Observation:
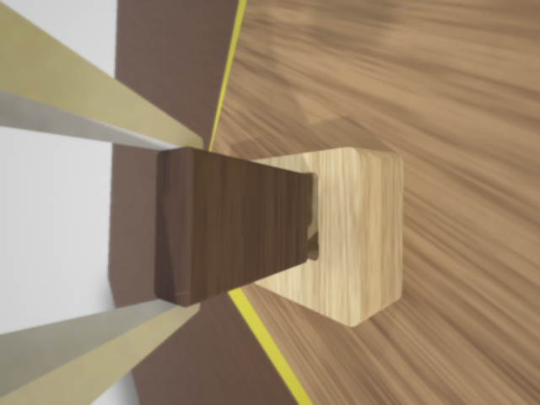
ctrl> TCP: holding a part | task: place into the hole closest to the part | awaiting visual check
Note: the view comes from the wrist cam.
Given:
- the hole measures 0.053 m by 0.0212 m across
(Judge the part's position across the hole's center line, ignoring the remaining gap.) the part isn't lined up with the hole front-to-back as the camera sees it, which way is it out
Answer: forward, toward the camera
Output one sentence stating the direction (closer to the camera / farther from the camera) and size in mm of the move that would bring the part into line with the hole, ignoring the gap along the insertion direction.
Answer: Move it 1.9 mm farther from the camera.
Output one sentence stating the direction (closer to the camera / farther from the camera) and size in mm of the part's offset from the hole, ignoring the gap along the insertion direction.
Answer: The part is 1.9 mm closer to the camera.
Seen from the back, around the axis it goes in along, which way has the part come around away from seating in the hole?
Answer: Counterclockwise
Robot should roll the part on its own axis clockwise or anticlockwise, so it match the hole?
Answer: clockwise
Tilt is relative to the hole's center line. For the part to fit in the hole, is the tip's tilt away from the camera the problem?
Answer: Yes
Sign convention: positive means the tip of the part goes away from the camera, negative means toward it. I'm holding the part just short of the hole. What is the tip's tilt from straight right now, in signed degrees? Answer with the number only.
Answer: 17
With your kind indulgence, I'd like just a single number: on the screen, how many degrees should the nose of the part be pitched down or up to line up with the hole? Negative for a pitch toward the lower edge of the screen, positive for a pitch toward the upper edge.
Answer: +2°
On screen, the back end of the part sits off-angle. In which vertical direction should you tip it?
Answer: Down
